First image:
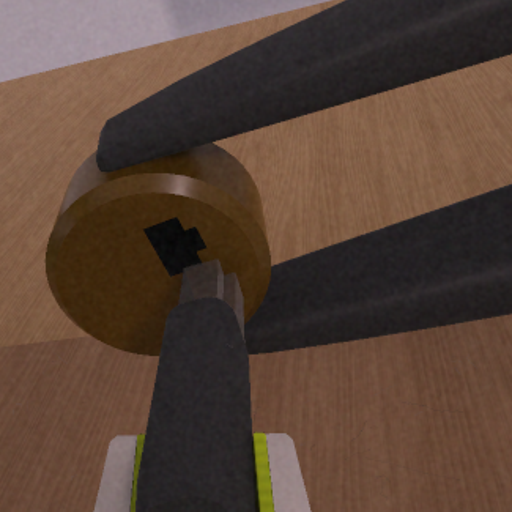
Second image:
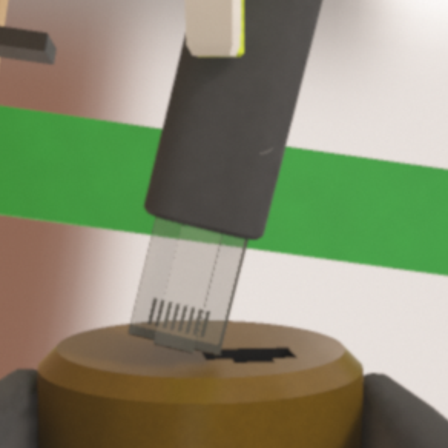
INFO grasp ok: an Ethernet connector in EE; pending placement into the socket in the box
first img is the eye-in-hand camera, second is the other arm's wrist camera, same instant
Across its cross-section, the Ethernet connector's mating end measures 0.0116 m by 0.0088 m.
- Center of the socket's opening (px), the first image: [173, 247]
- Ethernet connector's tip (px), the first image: [210, 291]
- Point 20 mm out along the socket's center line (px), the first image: [168, 333]
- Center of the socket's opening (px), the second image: [248, 353]
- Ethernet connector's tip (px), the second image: [174, 340]
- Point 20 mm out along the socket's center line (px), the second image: [249, 199]
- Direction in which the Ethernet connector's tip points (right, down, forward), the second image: [-0.24, 0.96, 0.11]
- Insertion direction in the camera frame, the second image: [-0.01, 0.99, 0.10]
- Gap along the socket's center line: 2.6 mm
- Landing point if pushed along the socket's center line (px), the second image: [173, 360]
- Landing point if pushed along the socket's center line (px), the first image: [210, 281]
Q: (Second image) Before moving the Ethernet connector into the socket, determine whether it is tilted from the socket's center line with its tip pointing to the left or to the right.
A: Left
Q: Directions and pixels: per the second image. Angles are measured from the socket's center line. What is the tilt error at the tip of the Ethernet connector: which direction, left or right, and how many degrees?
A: Left, 13°
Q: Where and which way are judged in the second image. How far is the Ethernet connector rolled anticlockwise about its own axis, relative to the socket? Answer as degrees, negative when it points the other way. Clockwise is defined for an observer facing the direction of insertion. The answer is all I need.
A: -7
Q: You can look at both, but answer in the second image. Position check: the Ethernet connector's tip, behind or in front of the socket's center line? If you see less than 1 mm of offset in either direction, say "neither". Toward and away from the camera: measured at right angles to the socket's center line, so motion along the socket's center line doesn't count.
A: In front
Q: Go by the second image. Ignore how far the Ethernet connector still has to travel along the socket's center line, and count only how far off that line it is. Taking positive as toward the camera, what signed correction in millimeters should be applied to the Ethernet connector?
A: -4.2 mm
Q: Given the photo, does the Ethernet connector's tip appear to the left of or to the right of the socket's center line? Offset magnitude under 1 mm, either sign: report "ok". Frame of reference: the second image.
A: Left
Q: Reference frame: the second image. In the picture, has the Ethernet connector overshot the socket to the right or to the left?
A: It has overshot to the left.
